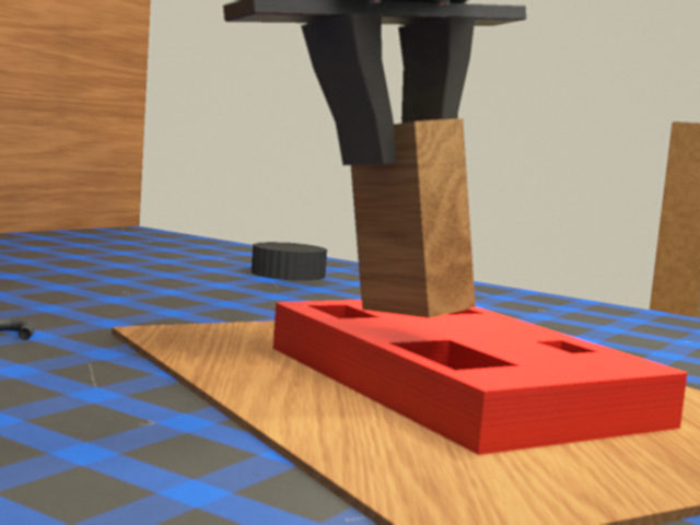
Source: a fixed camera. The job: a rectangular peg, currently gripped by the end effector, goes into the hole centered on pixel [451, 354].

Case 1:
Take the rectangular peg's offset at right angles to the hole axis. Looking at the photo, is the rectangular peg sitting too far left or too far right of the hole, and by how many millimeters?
Too far left, 14.2 mm

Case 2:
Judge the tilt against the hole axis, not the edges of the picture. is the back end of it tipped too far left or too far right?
left

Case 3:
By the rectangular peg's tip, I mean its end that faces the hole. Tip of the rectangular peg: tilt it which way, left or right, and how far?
9° to the left

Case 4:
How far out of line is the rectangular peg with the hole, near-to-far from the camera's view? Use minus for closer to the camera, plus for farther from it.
+18.6 mm
